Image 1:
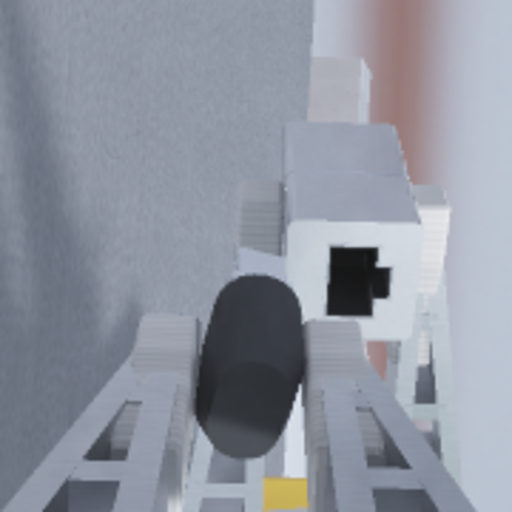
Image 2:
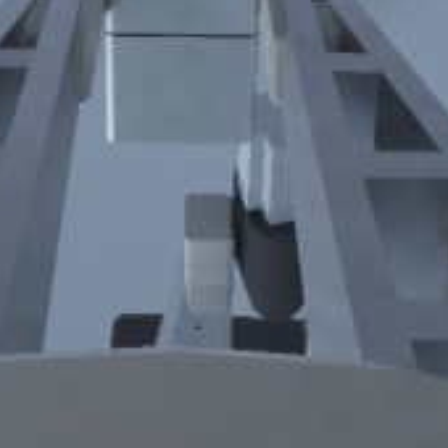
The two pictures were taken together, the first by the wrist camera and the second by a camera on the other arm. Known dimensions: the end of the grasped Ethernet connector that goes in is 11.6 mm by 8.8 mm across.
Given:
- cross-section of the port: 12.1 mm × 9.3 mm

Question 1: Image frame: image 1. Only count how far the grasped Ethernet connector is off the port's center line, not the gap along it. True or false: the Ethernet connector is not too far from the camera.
True
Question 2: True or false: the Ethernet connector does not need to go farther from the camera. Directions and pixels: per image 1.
False
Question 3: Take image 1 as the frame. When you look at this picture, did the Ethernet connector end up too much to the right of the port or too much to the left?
left
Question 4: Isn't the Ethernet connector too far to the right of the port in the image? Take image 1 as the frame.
No
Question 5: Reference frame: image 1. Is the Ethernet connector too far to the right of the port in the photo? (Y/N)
N
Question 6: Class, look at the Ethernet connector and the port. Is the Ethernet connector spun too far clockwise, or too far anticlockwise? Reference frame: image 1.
clockwise
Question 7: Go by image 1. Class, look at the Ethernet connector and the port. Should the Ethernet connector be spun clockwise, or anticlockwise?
anticlockwise
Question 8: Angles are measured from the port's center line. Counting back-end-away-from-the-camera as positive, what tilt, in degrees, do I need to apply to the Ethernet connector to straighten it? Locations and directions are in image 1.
9 degrees
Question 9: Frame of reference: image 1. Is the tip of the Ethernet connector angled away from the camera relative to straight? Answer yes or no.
yes
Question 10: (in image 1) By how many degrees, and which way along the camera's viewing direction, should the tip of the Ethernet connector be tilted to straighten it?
9° toward the camera
